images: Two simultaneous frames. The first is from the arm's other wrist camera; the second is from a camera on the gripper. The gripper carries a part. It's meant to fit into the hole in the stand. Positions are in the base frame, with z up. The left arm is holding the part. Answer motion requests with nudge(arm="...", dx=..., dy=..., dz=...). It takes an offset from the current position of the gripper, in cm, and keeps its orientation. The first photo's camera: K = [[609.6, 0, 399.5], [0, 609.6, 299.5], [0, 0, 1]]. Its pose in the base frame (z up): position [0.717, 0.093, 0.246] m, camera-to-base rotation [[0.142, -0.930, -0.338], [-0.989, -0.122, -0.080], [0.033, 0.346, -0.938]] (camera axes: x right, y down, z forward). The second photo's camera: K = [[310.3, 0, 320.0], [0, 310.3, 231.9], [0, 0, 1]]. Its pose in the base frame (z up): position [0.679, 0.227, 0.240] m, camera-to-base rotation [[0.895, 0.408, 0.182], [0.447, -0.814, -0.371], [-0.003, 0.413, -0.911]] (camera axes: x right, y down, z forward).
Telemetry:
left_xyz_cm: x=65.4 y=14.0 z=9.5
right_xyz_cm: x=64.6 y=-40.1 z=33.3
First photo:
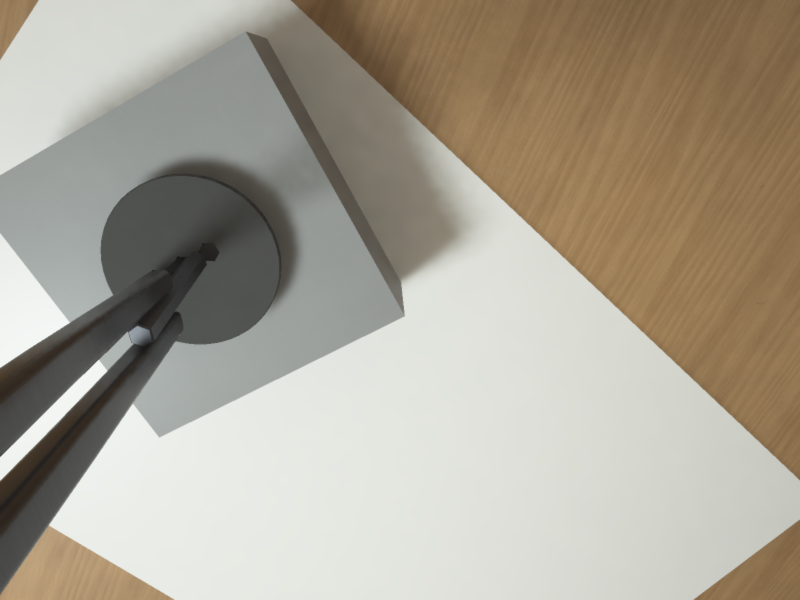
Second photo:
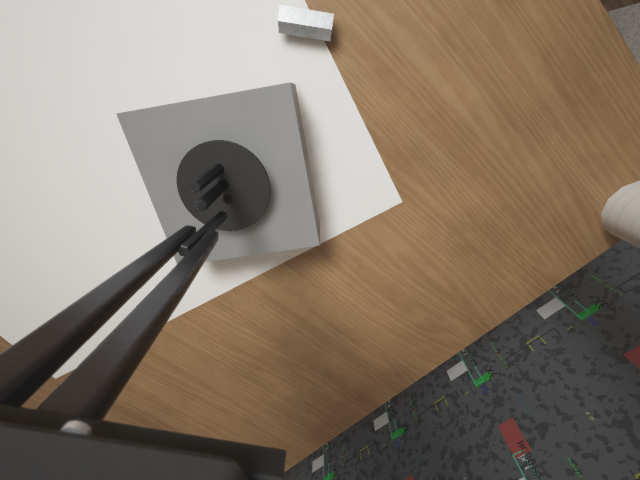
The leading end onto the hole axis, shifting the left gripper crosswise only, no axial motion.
nudge(arm="left", dx=-0.4, dy=0.2, dz=0.0)
